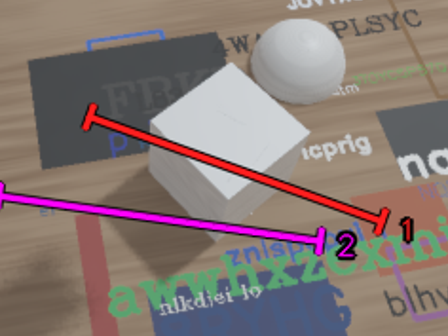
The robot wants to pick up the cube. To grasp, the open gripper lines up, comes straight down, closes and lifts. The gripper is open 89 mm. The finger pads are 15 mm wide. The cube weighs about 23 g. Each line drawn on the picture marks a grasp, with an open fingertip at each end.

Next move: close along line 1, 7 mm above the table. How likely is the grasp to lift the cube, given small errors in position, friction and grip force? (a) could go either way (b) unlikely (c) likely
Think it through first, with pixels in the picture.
Open fingertips: (89, 116) and (381, 221)
Way in: clear.
The fingers overlap it by 22 mm from their tips.
Width at the pads: 39 mm
Once gripped, the pads press on it head-on.
Weight: about 23 g
Center of mass: (223, 153), 1 mm horizontally from the middle of where it's gripped
The pads can hold that.
Answer: c
